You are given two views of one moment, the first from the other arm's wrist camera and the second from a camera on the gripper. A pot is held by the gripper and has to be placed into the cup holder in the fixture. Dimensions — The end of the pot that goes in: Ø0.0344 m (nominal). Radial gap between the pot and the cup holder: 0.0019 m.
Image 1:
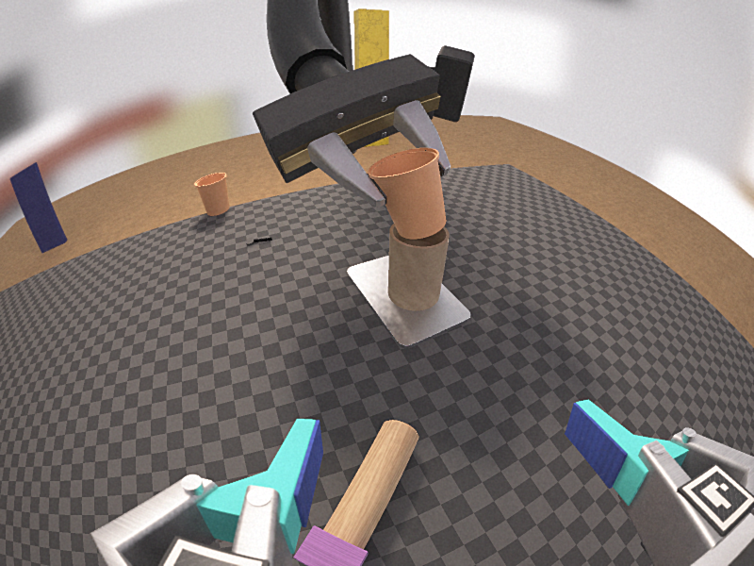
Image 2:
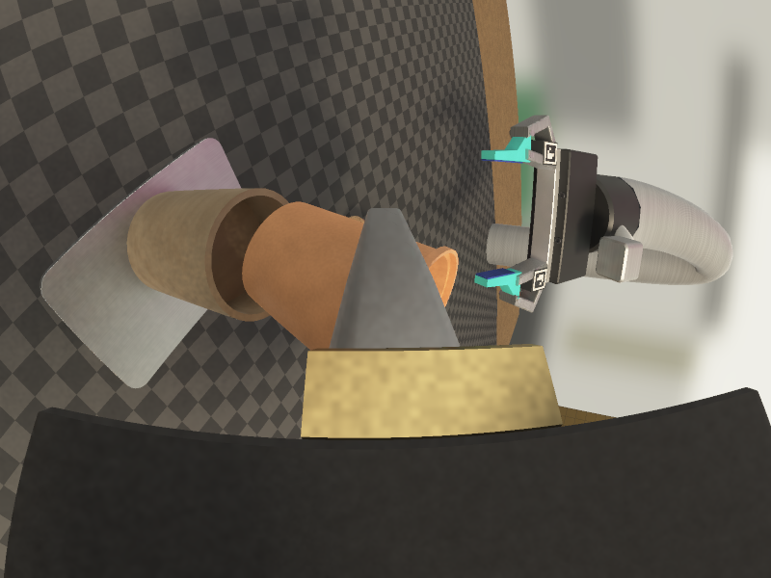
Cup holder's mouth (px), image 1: [419, 231]
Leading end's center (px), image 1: [421, 224]
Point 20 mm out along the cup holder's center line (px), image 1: [421, 206]
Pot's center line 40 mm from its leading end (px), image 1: [406, 172]
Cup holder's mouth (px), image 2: [259, 255]
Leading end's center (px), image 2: [284, 253]
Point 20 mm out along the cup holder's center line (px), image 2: [306, 263]
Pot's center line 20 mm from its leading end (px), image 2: [332, 282]
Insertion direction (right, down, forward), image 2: [-0.87, -0.16, 0.47]
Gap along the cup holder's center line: 7.8 mm
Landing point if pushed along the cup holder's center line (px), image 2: [267, 251]
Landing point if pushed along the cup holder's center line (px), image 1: [420, 234]
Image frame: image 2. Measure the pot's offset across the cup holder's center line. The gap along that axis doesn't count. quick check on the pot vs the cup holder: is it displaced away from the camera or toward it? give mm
away from the camera, 3.1 mm
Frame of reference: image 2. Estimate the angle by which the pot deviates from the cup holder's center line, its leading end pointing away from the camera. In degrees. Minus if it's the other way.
-6
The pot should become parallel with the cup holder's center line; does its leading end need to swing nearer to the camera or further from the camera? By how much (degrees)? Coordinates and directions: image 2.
Further, 6°
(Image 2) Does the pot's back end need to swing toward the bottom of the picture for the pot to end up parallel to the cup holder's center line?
No
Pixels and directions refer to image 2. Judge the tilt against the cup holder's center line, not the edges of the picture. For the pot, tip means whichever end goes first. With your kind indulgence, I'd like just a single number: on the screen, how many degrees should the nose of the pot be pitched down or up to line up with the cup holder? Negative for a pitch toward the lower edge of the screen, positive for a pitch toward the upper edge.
-17°
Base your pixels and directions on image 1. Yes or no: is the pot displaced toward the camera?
Yes
